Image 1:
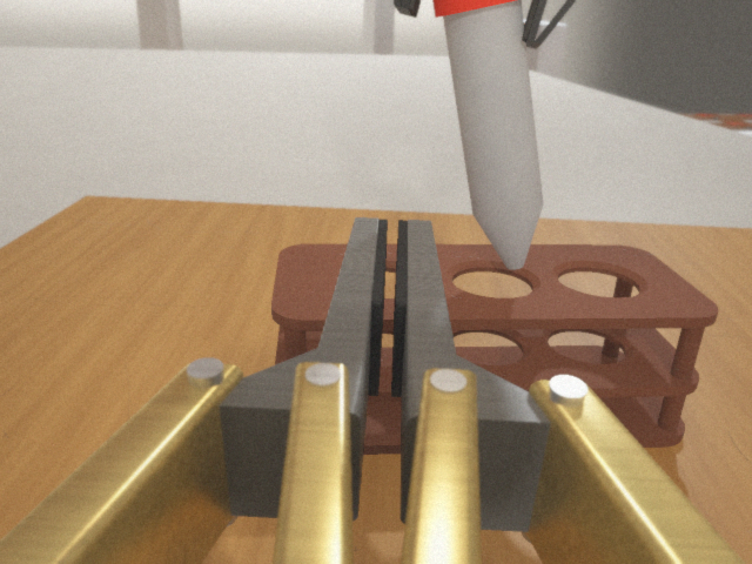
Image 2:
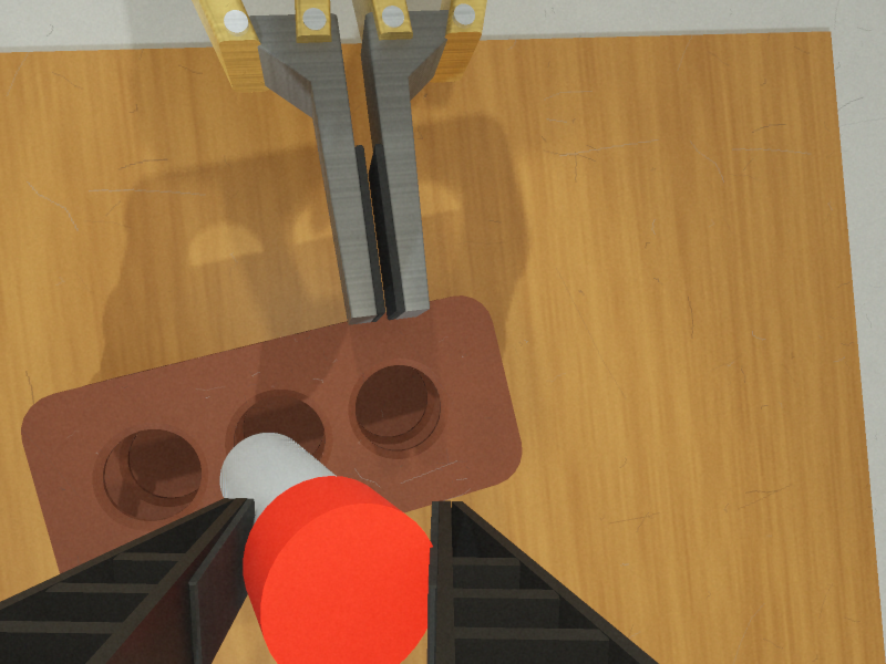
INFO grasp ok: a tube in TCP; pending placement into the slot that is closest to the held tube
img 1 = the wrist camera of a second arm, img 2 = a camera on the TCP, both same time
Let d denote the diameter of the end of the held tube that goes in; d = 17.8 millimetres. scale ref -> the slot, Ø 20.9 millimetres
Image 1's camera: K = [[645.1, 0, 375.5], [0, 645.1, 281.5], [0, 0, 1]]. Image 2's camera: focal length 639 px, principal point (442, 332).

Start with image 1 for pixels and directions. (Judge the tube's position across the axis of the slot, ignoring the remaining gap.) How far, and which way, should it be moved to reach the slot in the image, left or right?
5.3 mm left

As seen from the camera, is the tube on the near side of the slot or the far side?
far

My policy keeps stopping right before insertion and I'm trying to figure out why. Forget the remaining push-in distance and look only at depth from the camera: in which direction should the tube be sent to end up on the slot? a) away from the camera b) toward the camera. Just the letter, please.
b

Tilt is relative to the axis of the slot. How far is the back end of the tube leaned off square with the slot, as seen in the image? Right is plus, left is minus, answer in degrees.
-14°

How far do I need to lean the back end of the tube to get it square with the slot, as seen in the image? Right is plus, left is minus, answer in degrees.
14°
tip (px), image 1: (515, 266)
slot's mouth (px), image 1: (492, 277)
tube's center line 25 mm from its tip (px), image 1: (503, 174)
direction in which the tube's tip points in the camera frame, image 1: [0.20, 0.91, 0.36]
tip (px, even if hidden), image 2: (254, 460)
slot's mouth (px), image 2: (279, 441)
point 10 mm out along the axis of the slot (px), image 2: (277, 449)
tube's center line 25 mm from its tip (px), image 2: (273, 486)
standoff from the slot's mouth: 2.3 mm
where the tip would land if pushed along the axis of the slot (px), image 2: (255, 458)
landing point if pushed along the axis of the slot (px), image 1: (514, 274)
